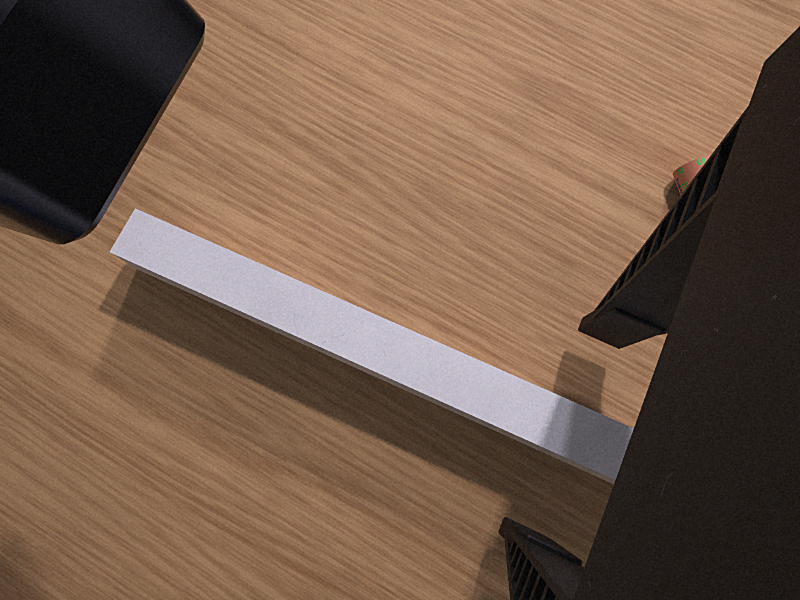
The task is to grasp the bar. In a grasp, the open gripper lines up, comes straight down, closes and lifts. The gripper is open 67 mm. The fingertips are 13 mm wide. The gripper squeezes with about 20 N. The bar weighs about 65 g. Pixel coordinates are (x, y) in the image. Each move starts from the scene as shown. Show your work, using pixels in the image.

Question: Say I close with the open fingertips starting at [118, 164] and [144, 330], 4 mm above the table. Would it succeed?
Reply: Way in: clear.
The fingers overlap it by 17 mm from their tips.
They only catch its edge, so the first finger pushes it aside.
Answer: No.

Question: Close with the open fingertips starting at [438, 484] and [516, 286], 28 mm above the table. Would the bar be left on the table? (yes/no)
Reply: Way in: clear.
Between the pads: nothing. They close 7 mm short of it.
Answer: yes
